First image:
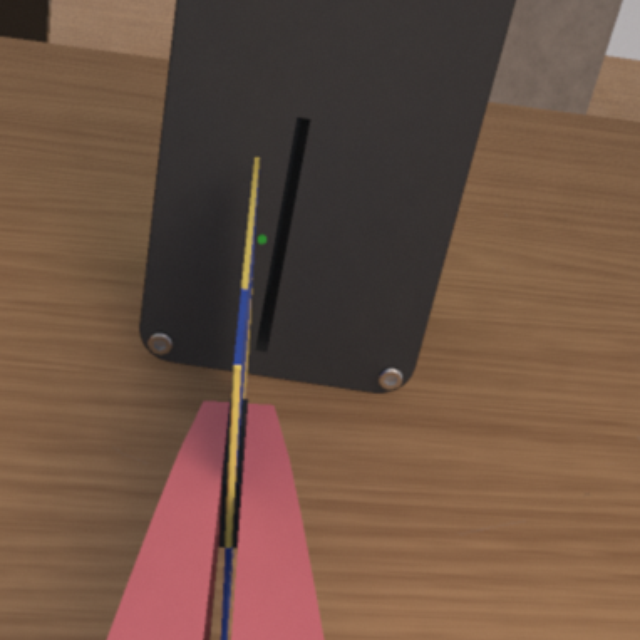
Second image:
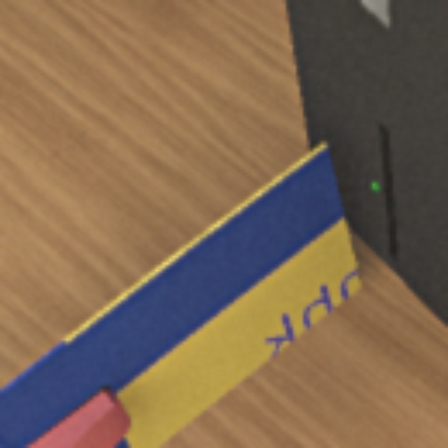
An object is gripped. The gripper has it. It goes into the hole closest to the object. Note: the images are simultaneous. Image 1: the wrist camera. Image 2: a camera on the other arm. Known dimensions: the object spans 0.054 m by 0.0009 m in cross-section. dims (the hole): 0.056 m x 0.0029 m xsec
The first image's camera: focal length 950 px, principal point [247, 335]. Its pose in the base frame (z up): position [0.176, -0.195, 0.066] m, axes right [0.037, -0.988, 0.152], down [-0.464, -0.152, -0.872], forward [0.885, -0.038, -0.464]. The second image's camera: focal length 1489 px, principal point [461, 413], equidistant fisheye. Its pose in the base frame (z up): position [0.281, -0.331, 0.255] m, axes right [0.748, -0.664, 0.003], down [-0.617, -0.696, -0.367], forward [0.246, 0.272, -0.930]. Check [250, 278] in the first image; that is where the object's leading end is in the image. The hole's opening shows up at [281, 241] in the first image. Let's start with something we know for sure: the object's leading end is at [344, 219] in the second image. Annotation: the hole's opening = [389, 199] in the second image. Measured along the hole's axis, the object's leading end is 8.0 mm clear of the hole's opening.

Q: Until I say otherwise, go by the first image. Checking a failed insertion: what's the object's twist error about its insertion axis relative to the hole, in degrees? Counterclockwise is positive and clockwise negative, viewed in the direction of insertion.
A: 6°
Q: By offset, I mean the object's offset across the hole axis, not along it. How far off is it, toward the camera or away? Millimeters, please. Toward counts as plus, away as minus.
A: -5.5 mm
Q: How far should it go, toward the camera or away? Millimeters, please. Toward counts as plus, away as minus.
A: +5.5 mm
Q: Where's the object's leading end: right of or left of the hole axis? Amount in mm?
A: 6.3 mm left
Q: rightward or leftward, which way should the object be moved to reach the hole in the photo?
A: rightward
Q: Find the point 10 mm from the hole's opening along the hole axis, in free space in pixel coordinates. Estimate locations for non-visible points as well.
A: [280, 259]
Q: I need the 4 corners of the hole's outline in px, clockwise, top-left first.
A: [296, 116], [310, 119], [267, 352], [254, 350]
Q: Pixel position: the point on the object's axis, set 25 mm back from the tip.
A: [246, 331]
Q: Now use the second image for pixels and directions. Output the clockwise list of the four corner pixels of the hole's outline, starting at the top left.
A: [379, 122], [389, 131], [399, 266], [390, 257]
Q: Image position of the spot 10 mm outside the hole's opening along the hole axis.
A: [352, 228]
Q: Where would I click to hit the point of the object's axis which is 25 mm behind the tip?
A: [251, 290]
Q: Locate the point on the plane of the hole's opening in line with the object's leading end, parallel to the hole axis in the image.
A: [373, 197]
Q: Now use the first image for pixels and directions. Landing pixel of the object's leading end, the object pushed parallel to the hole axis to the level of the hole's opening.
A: [251, 263]
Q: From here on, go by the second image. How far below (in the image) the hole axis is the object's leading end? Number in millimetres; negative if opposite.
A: -2.4
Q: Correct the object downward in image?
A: Yes
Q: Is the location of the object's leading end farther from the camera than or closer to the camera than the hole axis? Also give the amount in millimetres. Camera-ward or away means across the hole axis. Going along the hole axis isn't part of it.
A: 8.0 mm farther
